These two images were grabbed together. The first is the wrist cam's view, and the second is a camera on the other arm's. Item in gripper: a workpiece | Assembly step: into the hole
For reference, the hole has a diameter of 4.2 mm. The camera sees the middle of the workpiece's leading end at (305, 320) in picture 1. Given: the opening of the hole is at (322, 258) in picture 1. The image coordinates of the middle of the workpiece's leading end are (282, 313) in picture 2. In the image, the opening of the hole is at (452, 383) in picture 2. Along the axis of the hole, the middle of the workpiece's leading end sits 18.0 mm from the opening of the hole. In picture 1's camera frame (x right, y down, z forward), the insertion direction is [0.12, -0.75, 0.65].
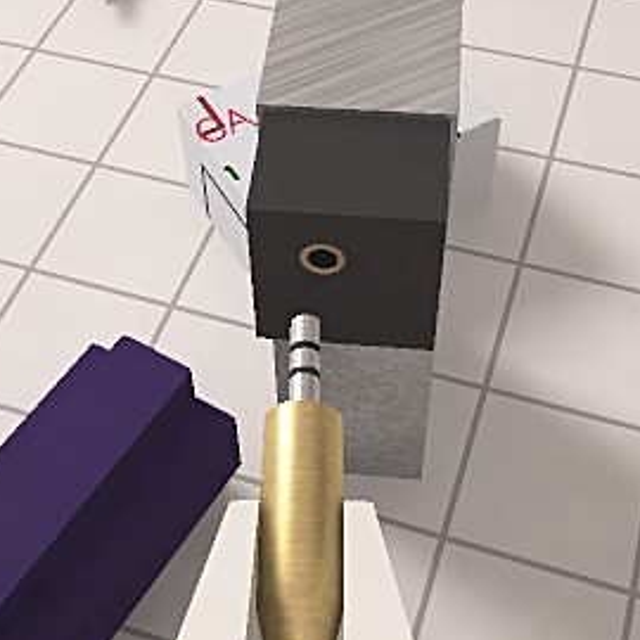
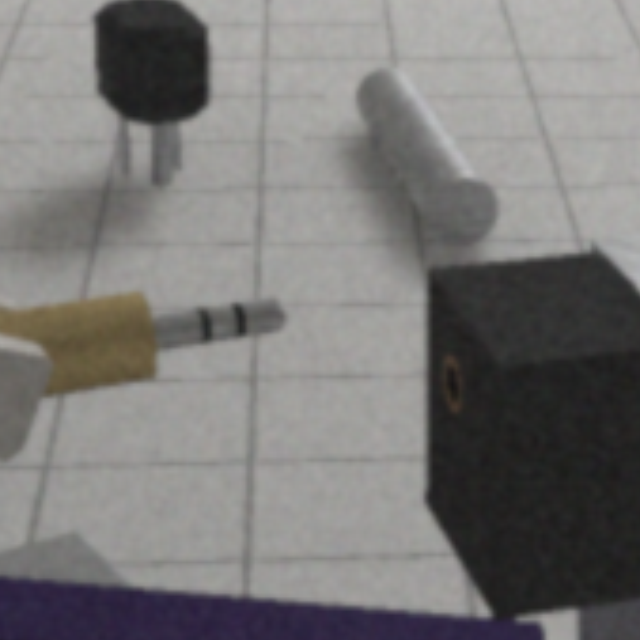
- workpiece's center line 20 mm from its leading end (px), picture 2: (85, 345)
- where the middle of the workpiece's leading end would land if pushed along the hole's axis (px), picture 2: (453, 295)
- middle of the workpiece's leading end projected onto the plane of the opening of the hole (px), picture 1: (320, 209)
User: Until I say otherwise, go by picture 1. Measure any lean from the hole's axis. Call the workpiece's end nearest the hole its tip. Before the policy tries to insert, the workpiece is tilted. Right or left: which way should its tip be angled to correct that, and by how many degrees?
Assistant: Right, 5 degrees
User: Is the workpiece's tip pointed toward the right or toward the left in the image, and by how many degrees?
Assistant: Toward the left, 5°
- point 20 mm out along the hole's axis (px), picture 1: (307, 380)
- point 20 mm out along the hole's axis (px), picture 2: (264, 405)
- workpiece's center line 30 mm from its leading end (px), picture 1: (300, 555)
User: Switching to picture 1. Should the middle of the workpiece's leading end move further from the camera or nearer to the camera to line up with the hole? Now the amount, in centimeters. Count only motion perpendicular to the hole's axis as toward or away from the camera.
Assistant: further, 0.99 cm
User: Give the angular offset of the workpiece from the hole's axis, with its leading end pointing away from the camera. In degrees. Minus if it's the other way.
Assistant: -1
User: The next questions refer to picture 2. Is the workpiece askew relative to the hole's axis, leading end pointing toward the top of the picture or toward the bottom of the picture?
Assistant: up
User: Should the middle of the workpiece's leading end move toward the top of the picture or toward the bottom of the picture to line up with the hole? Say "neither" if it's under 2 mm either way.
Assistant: down
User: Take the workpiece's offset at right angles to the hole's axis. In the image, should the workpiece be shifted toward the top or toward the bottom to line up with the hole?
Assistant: Toward the bottom
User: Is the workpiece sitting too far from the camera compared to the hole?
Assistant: No
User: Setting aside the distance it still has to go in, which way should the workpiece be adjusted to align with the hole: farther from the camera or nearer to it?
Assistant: Farther
